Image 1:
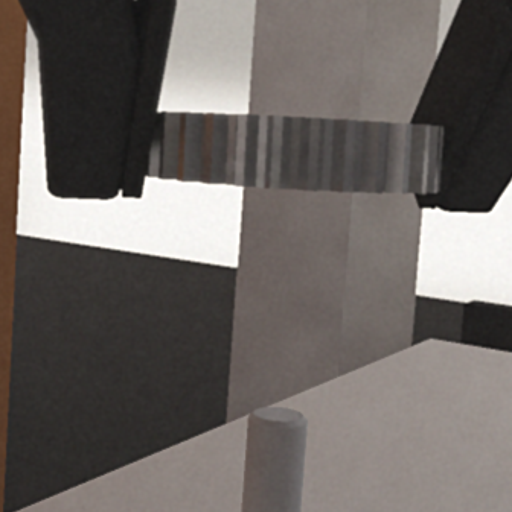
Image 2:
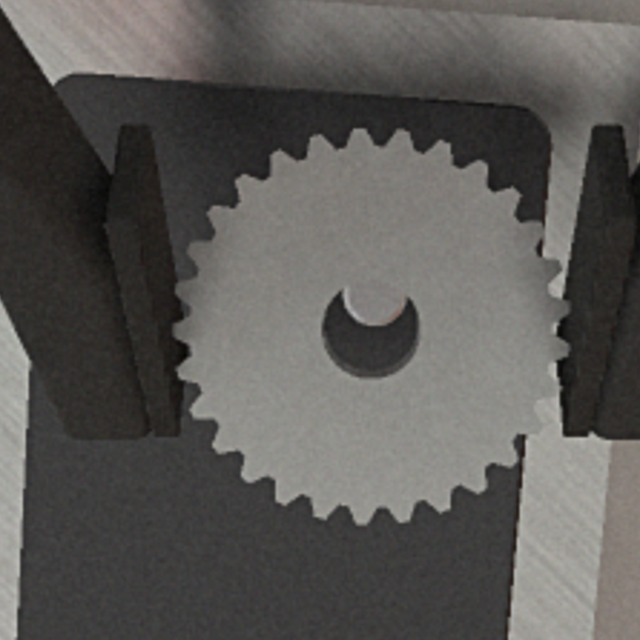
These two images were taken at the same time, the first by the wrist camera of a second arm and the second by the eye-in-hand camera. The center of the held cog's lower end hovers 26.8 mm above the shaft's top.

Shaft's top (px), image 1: (278, 413)
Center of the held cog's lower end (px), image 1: (290, 182)
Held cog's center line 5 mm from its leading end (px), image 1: (293, 139)
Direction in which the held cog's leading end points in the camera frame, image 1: [-0.05, 1.00, 0.08]
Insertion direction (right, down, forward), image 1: [-0.07, 0.99, 0.09]
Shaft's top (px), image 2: (375, 294)
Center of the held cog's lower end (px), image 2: (371, 324)
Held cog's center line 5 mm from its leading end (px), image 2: (371, 328)
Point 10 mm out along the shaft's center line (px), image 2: (373, 297)
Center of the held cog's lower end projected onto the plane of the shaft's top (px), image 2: (374, 312)
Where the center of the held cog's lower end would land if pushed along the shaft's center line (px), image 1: (274, 409)

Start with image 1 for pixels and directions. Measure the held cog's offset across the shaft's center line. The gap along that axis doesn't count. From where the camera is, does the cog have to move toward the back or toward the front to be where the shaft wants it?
front

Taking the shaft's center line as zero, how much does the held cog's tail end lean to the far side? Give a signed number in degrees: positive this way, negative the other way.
1

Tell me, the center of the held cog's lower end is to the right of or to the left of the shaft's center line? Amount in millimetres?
Left, 1 mm

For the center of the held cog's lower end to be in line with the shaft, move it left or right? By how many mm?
Right, 1 mm
